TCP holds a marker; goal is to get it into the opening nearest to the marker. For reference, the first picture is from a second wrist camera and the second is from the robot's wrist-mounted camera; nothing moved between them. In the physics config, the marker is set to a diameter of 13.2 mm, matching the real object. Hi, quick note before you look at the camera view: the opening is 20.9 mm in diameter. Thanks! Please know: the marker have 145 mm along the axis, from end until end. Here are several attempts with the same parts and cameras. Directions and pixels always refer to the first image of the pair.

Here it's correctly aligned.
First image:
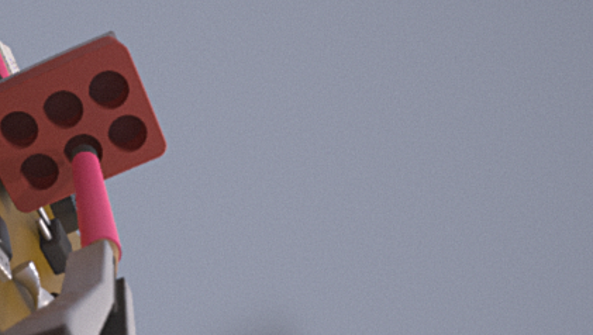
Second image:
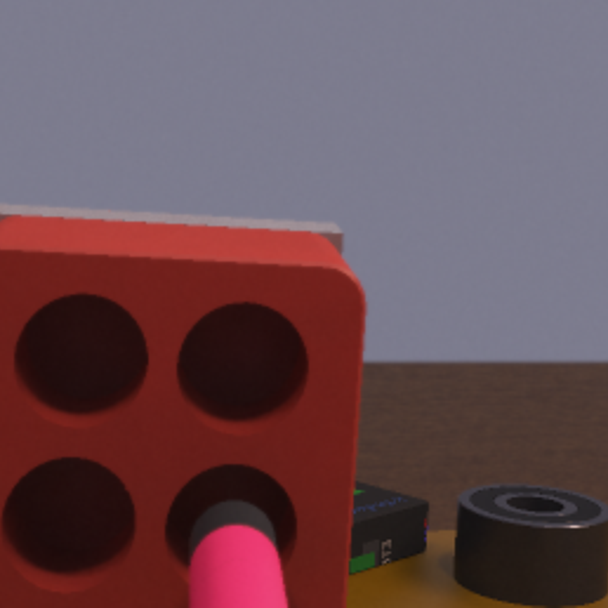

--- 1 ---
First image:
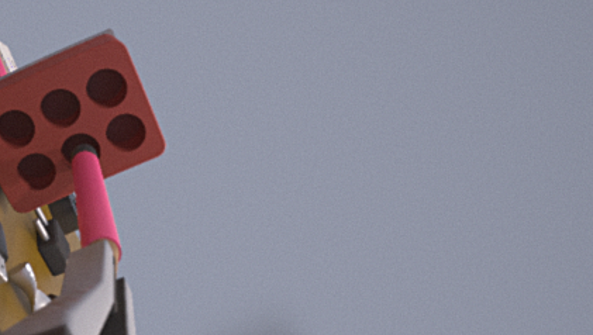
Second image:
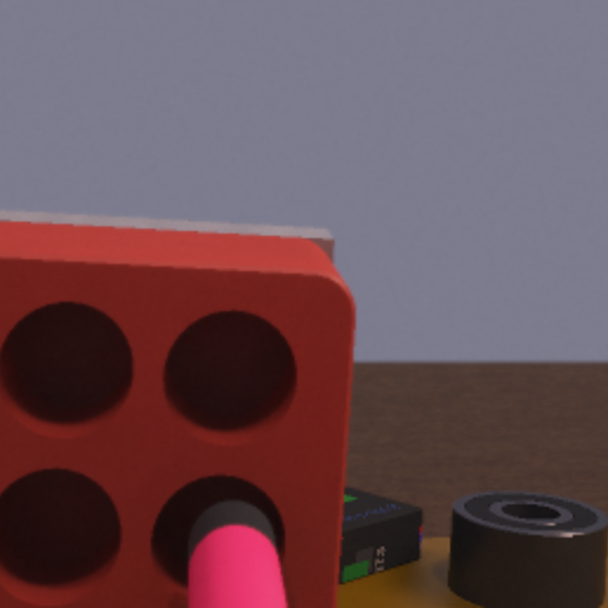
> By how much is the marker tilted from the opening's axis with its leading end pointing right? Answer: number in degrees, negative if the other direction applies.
0
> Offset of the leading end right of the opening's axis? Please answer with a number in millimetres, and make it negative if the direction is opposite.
1
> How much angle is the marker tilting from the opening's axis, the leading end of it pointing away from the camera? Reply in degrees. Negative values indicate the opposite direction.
0

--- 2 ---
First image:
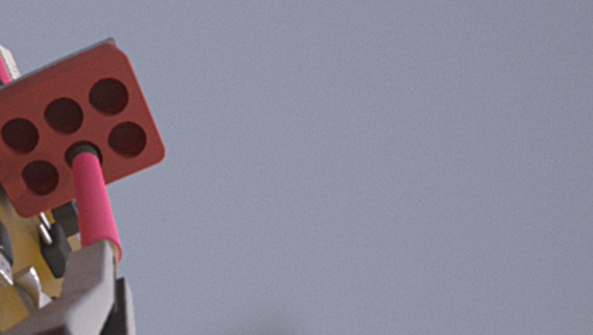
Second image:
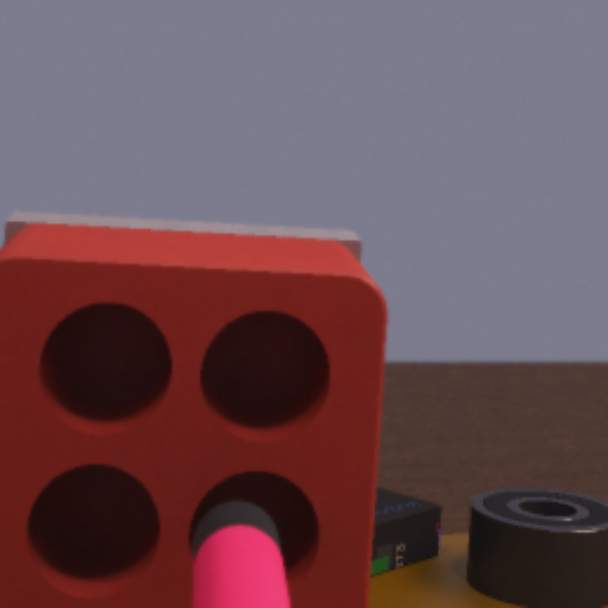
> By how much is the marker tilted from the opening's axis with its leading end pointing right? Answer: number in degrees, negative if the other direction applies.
0
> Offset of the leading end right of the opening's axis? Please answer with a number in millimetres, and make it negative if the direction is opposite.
1
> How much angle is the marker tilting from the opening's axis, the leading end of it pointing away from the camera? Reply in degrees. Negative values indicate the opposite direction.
0

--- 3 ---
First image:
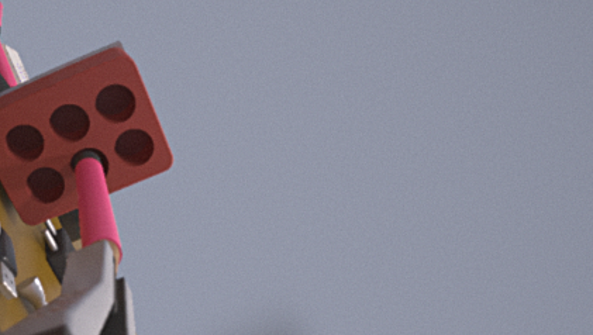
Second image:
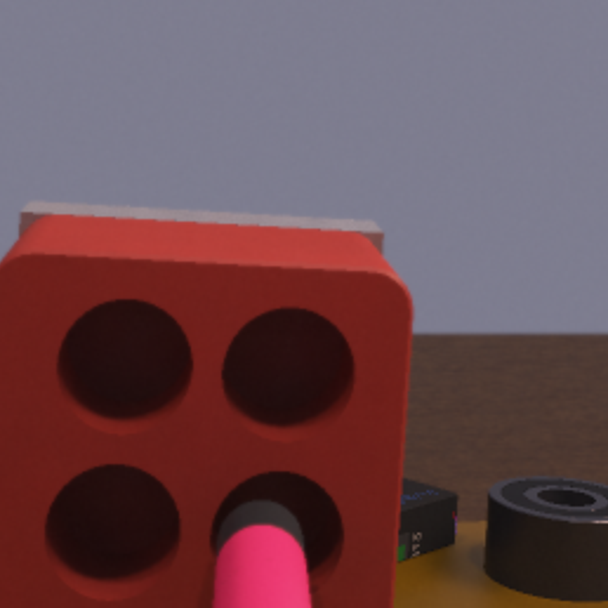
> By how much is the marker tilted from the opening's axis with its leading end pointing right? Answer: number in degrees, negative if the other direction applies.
0
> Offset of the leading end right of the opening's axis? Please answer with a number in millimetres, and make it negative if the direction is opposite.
-1
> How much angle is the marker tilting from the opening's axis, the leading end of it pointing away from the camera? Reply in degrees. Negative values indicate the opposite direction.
2
